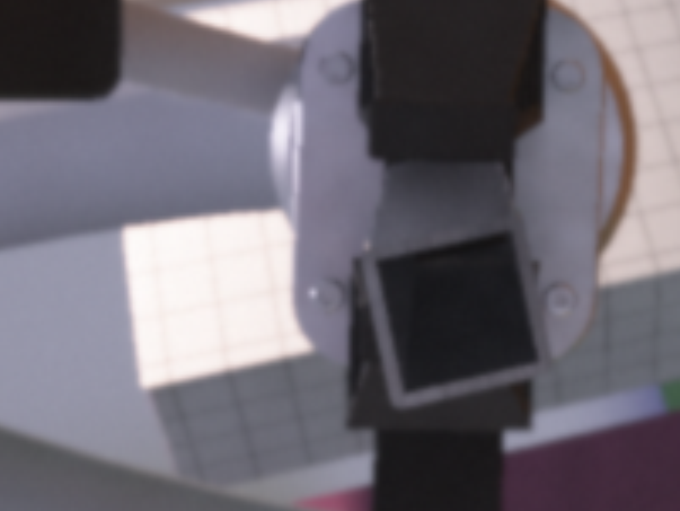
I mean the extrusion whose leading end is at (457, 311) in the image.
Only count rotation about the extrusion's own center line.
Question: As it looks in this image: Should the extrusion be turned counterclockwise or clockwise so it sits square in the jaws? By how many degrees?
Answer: 14° clockwise
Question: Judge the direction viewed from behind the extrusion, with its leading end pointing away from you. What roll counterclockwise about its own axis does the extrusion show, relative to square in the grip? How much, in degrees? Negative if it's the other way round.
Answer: -14
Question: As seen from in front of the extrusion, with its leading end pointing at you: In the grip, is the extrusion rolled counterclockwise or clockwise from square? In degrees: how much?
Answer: 14° counterclockwise
